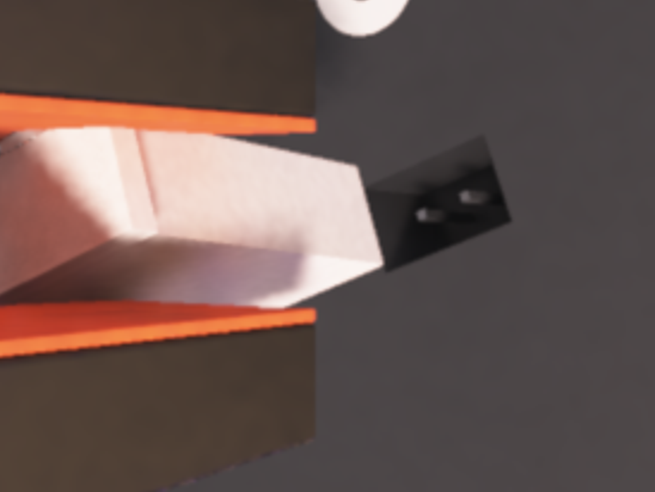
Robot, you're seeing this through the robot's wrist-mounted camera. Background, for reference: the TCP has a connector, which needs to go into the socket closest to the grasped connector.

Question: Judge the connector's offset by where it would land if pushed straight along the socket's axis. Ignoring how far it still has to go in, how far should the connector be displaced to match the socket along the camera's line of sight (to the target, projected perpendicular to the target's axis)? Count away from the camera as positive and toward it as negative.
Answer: +4.2 mm
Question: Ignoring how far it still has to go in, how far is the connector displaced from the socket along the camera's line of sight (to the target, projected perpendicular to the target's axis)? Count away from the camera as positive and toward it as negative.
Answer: -4.2 mm
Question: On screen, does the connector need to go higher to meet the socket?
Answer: Yes
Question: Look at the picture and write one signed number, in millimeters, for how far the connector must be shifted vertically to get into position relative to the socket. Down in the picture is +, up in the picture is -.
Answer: -3.6 mm
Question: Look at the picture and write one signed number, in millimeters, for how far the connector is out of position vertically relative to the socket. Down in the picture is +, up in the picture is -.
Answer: +3.6 mm
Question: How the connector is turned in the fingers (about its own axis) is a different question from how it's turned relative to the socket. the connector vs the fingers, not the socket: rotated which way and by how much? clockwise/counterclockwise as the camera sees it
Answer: counterclockwise, 22°
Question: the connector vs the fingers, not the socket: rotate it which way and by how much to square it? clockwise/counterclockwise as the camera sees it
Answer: clockwise, 22°
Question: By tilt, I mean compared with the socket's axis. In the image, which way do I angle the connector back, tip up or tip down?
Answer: Tip up
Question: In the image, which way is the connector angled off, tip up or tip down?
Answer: Tip down
